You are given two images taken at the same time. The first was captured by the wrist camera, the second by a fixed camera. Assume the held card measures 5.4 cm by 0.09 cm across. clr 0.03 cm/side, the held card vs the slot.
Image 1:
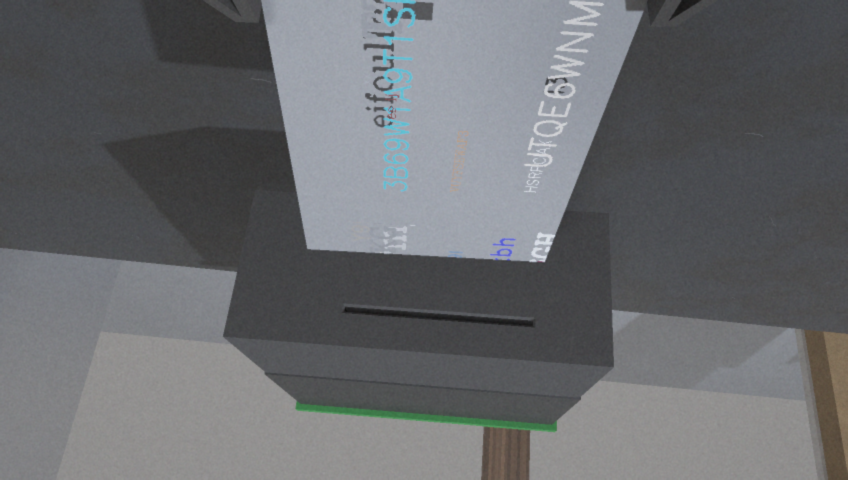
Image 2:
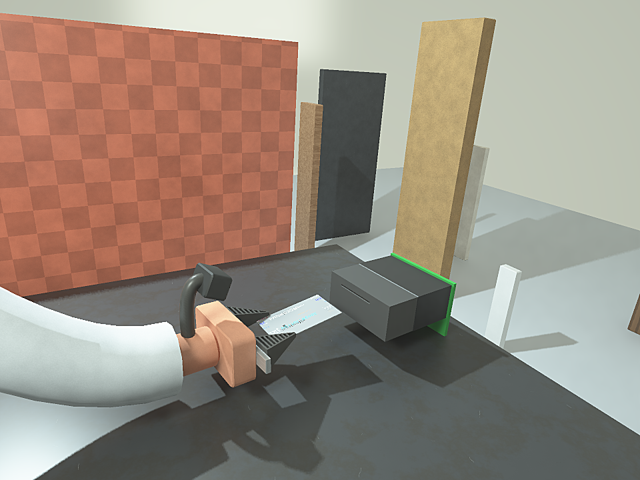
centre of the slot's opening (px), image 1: [438, 315]
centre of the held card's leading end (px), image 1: [426, 254]
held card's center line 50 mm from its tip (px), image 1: [443, 88]
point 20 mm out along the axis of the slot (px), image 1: [437, 292]
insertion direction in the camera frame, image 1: [0.02, 0.40, 0.91]
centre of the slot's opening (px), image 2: [354, 293]
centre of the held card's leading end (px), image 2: [329, 303]
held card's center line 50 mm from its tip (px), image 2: [293, 319]
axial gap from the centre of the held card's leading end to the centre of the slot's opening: 42.3 mm
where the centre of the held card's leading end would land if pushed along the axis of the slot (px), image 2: [356, 295]
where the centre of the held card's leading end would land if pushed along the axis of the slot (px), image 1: [429, 310]
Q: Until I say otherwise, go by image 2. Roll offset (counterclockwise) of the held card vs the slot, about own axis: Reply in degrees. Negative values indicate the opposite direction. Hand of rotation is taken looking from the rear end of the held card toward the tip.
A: 3
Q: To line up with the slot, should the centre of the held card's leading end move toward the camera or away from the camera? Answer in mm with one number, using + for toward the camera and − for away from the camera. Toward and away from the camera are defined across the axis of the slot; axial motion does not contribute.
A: -1.3
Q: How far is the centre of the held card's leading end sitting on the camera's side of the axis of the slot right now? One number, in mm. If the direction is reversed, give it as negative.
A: 1.3
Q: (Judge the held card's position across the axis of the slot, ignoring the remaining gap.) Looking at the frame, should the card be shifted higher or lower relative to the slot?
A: Higher
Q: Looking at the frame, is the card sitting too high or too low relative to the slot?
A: Too low
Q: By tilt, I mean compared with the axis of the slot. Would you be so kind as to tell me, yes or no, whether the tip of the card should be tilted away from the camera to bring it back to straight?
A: Yes
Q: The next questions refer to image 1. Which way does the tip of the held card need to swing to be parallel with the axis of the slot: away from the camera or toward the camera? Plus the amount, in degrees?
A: away, 10 degrees
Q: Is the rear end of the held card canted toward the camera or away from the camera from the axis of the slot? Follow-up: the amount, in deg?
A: away, 10 degrees
